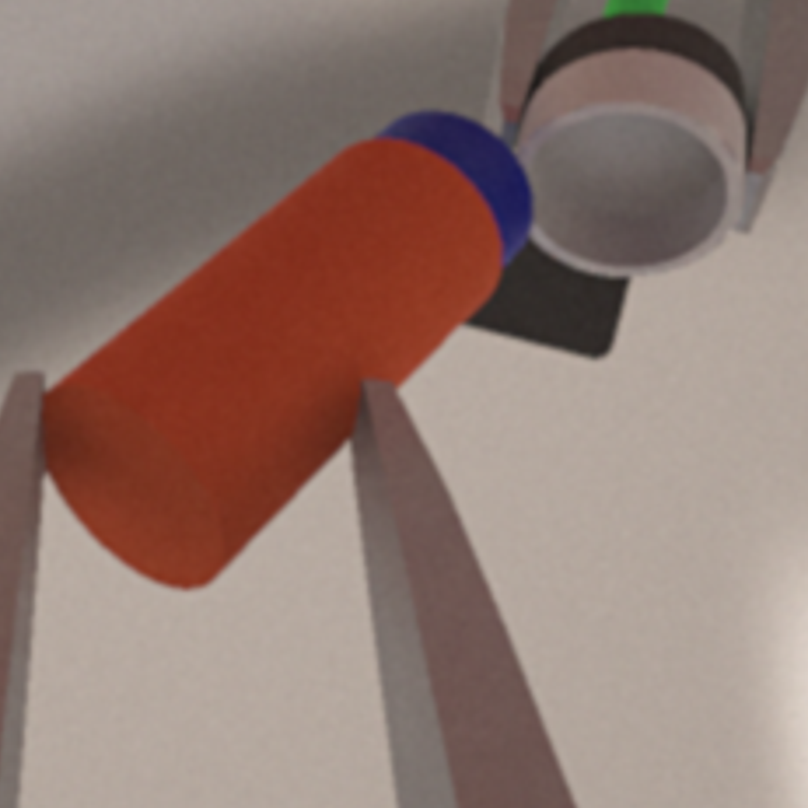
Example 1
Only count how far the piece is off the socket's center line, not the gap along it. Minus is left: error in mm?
-20.9 mm
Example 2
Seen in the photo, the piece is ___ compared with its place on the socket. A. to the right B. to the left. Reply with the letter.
B
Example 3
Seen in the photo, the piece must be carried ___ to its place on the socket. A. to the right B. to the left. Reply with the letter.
A
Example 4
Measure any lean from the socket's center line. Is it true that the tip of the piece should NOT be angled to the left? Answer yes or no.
no
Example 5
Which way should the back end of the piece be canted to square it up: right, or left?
It should be canted right.
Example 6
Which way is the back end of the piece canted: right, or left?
It's canted left.
